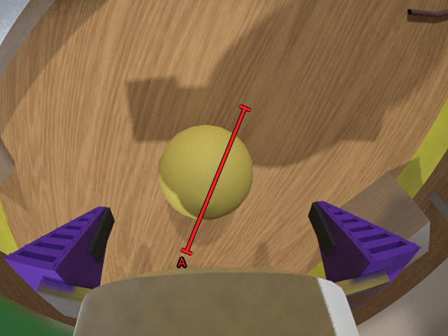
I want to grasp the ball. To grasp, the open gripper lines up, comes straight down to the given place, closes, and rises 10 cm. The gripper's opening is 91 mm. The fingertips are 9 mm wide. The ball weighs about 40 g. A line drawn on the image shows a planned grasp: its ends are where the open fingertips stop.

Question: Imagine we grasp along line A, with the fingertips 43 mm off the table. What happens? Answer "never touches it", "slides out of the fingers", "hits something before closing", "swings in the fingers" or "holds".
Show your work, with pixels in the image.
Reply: Open fingertips: [186, 251] and [244, 108]
Way in: clear.
The fingers overlap it by 7 mm from their tips.
They meet a corner or a slope.
That's too steep for friction to hold.
Answer: slides out of the fingers
